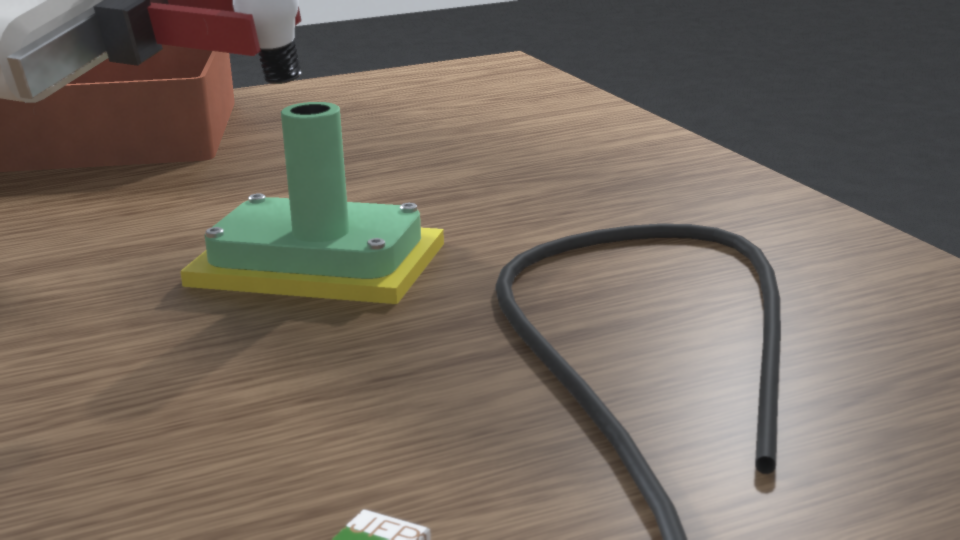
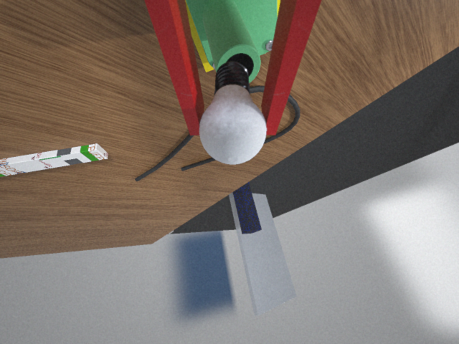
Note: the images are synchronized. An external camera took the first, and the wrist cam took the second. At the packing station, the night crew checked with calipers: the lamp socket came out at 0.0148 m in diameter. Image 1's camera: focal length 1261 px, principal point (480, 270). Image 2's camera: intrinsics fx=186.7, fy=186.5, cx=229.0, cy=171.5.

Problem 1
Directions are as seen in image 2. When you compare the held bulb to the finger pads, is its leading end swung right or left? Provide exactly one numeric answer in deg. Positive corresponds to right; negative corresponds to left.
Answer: -1
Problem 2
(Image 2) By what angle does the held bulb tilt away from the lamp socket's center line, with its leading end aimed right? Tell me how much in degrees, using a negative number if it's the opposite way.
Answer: 11
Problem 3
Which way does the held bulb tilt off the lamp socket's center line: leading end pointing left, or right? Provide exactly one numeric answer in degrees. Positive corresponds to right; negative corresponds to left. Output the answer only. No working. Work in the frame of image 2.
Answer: 11
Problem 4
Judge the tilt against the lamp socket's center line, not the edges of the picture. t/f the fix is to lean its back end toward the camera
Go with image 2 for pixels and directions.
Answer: false
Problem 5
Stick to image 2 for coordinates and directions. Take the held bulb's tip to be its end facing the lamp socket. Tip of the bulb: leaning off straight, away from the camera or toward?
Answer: Away
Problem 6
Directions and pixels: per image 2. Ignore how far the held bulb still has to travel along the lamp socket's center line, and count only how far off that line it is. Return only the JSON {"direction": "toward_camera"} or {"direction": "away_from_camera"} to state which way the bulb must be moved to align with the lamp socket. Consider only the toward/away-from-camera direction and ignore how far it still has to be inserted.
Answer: {"direction": "away_from_camera"}
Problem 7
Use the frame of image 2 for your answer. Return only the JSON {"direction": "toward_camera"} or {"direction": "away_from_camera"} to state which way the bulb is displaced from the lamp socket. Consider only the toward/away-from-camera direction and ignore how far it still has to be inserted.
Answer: {"direction": "toward_camera"}
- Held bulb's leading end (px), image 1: (283, 76)
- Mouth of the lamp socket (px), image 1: (310, 109)
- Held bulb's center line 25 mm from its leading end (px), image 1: (268, 11)
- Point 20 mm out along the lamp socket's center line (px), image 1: (305, 55)
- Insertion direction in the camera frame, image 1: [0.03, 0.92, 0.39]
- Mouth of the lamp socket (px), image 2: (238, 69)
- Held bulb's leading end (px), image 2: (231, 76)
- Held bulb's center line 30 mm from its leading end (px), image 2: (232, 134)
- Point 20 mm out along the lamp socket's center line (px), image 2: (248, 98)
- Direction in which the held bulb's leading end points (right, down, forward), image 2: [0.00, -0.89, 0.46]
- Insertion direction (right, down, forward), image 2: [-0.20, -0.87, 0.45]
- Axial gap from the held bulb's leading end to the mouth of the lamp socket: 13 mm
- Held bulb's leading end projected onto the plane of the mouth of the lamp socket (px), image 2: (225, 57)
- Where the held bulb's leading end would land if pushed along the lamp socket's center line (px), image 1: (286, 111)
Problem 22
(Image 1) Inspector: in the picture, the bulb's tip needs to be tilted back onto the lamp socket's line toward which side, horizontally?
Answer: Left
